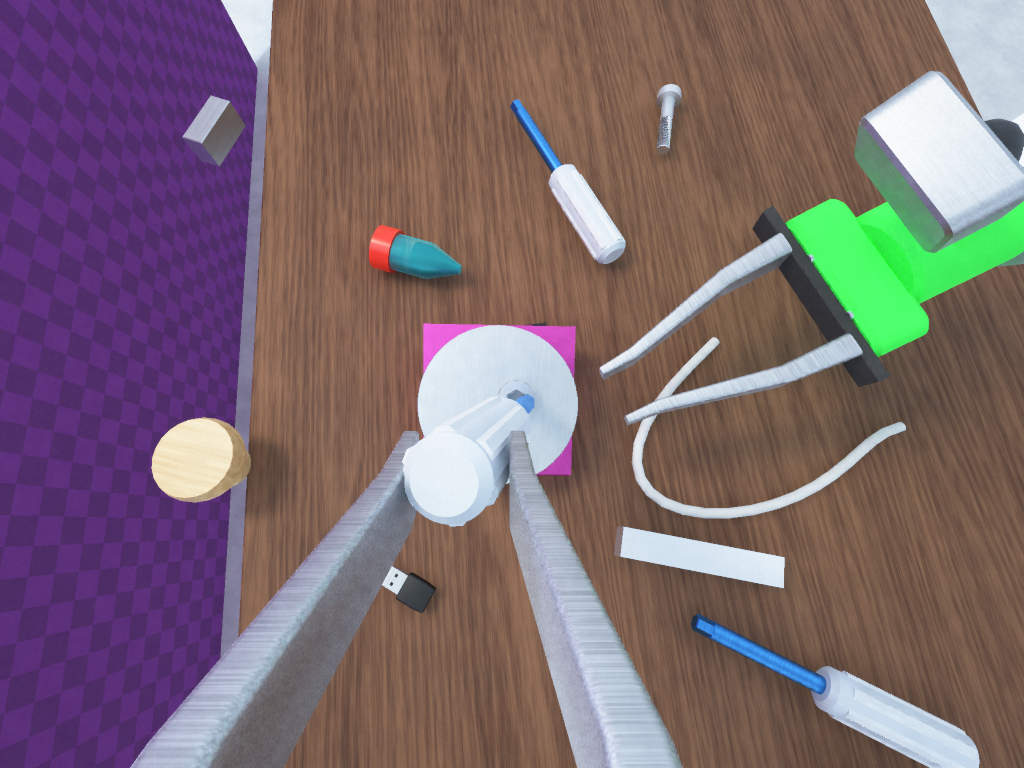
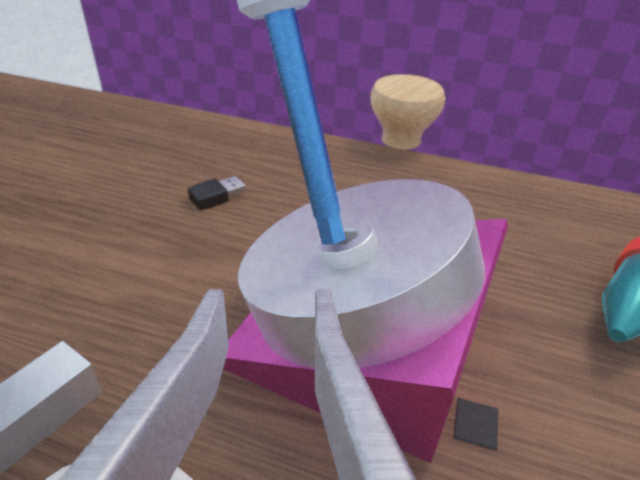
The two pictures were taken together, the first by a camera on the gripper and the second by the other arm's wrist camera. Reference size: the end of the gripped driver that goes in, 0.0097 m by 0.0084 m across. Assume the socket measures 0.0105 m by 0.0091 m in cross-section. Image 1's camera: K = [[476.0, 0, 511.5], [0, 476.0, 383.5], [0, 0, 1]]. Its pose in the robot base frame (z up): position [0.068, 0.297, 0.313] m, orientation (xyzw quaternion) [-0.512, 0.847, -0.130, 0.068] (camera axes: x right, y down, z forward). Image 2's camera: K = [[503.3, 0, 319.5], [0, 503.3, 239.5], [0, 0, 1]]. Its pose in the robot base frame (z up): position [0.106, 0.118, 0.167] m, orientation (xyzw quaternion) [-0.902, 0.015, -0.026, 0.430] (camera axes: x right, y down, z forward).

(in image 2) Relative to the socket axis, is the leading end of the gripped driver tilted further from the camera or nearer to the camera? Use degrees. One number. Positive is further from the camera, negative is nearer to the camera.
-8
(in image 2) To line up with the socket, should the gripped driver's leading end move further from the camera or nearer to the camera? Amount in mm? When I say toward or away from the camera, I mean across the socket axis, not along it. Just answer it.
further, 4.7 mm
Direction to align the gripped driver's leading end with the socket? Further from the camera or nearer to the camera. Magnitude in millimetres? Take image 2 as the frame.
further, 4.7 mm
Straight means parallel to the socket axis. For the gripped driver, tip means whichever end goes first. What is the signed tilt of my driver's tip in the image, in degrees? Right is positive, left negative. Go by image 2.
-6°
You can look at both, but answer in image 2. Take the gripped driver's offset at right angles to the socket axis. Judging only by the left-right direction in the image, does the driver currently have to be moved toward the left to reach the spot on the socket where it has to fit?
No
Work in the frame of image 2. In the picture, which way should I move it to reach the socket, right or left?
right
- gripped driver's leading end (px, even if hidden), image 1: (527, 402)
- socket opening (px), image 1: (516, 400)
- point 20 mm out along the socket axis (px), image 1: (517, 405)
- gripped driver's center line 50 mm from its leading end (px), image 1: (513, 415)
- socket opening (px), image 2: (344, 236)
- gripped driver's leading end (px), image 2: (333, 240)
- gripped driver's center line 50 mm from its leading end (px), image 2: (299, 96)
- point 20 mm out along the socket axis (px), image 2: (326, 187)
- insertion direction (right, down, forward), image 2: [0.32, 0.83, 0.46]
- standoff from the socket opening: 2.2 mm
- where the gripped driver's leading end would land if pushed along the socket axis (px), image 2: (335, 245)
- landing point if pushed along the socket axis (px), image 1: (527, 401)
